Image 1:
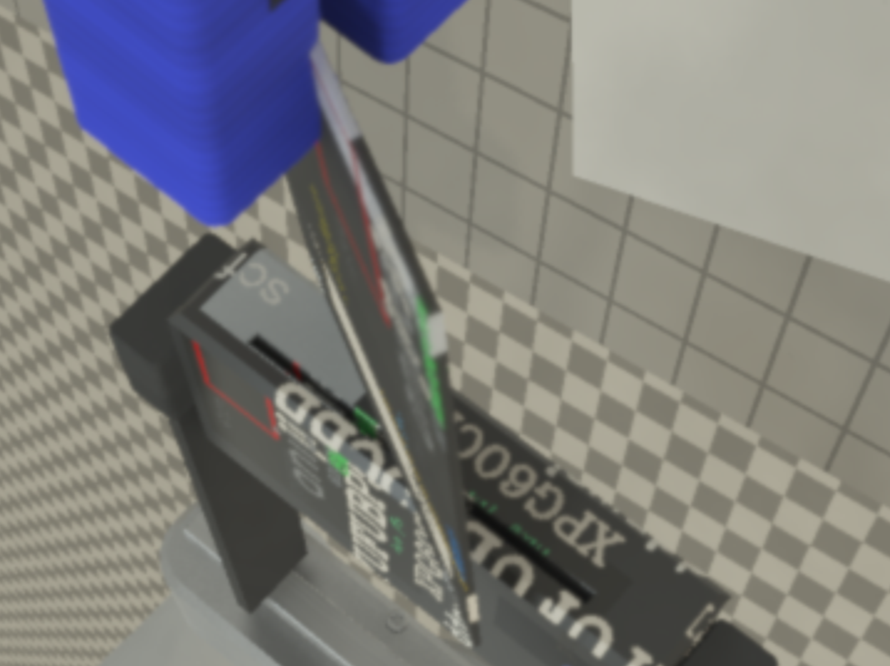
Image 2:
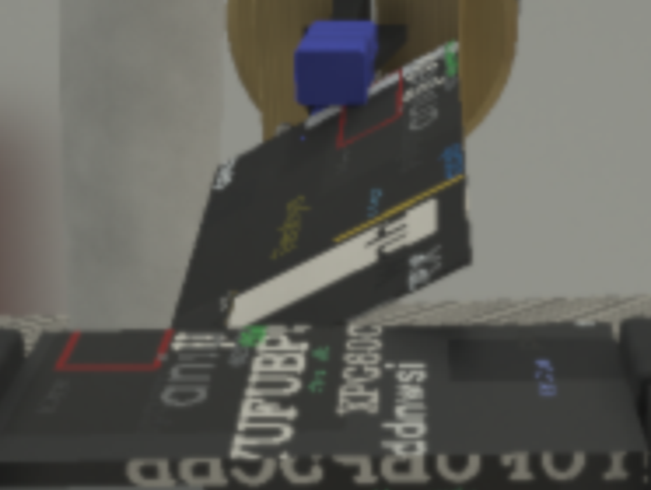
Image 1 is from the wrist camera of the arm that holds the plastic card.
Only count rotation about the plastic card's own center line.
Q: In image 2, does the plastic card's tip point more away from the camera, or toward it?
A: Toward
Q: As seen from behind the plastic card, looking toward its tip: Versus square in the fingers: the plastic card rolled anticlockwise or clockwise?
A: Clockwise
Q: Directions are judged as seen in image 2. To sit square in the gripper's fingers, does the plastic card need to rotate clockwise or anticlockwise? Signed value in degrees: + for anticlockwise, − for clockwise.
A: -28.1
